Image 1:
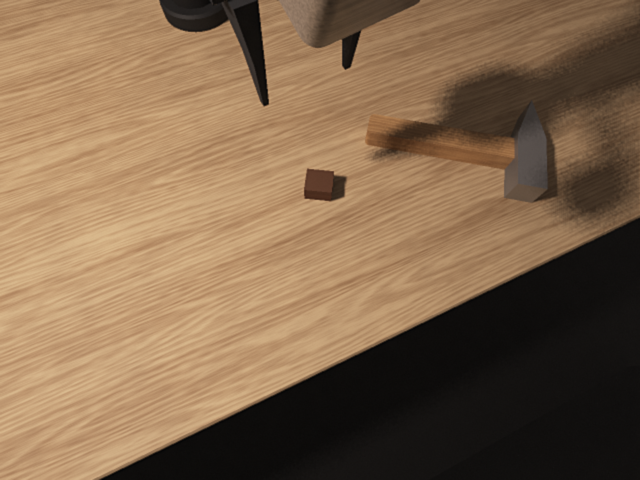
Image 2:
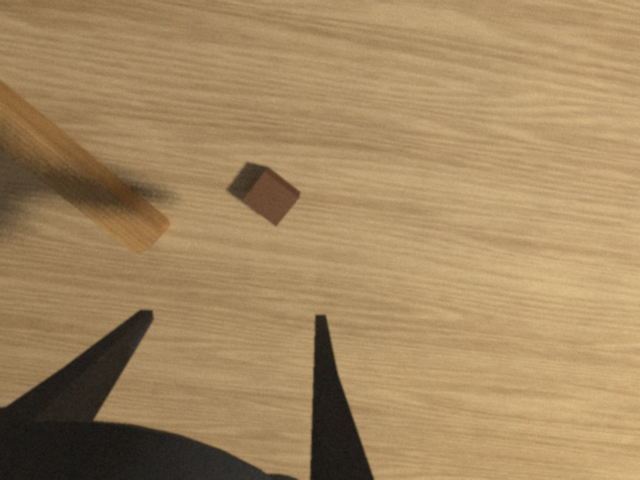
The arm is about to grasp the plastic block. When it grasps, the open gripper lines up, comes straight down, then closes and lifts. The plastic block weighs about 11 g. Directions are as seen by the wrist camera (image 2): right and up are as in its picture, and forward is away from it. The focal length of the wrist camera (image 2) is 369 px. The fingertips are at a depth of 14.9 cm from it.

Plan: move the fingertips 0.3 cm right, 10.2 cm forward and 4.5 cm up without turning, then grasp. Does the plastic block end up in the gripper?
No

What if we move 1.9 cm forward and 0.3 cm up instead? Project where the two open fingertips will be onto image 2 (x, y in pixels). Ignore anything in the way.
(172, 298) and (315, 302)

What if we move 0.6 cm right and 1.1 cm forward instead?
(179, 309) and (329, 313)
